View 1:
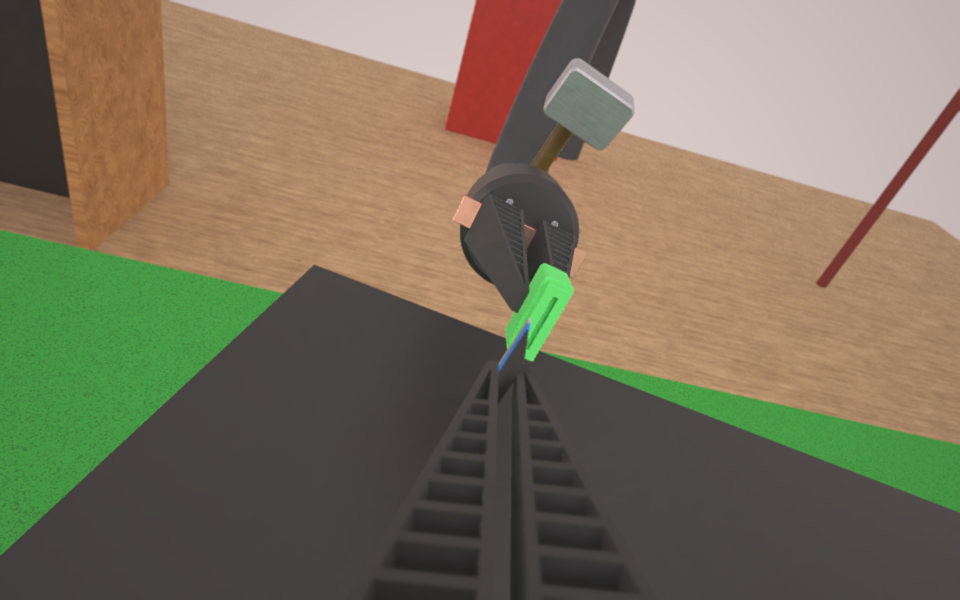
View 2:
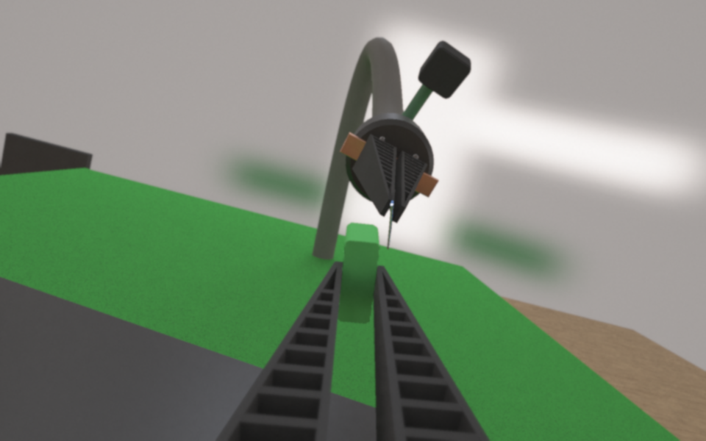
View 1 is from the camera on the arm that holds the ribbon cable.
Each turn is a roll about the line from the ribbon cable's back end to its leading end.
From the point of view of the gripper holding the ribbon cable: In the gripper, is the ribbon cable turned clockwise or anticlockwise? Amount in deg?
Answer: Clockwise, 24°
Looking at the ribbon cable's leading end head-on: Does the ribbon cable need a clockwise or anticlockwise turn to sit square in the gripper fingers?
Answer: Clockwise
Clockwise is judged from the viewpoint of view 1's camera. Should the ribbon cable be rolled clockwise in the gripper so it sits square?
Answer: No
